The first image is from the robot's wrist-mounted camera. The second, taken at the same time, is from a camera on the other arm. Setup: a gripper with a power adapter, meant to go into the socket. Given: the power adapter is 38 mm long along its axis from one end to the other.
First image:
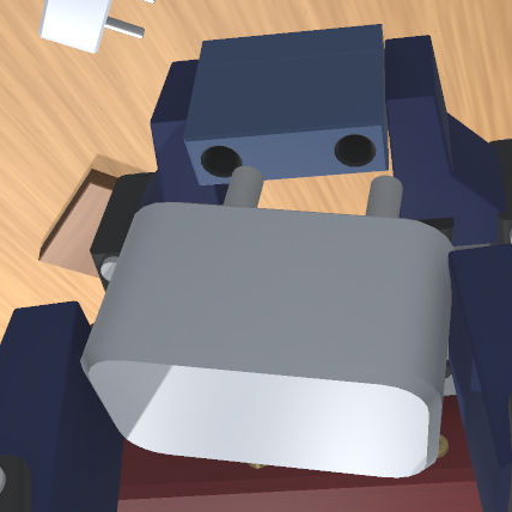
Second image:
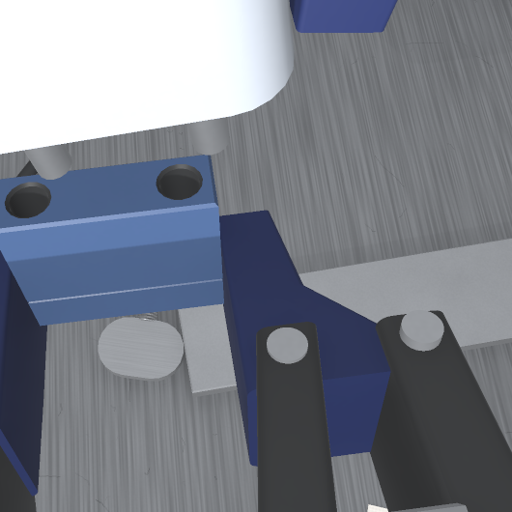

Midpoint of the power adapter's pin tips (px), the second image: (132, 155)
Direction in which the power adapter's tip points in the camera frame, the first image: [0.13, -0.82, 0.55]
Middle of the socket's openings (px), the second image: (103, 190)
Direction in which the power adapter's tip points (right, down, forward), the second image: [0.19, 0.48, 0.86]
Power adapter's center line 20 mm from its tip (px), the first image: (291, 296)

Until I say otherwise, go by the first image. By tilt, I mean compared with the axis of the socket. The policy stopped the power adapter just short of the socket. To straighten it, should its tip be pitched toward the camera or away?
Its tip should be pitched away from the camera.
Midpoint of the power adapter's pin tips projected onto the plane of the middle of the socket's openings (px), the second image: (138, 185)

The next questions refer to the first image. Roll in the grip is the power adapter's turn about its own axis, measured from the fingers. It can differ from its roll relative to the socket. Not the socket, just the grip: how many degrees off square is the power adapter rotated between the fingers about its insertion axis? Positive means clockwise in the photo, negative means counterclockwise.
1.8°

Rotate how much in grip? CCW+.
+1.8°
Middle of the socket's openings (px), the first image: (287, 156)

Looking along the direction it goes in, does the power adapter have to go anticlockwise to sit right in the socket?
Yes

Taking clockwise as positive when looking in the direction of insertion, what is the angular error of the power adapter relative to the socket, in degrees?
4.0°

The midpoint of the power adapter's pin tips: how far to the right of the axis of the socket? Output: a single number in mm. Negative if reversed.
4.3
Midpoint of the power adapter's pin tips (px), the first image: (317, 179)
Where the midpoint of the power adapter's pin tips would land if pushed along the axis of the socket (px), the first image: (318, 153)

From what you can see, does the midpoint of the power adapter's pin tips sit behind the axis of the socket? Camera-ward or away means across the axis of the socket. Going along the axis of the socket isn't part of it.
No

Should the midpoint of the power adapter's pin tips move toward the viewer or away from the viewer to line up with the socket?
Away
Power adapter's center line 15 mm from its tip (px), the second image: (91, 60)

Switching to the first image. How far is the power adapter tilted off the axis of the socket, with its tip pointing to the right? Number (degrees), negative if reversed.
6.9
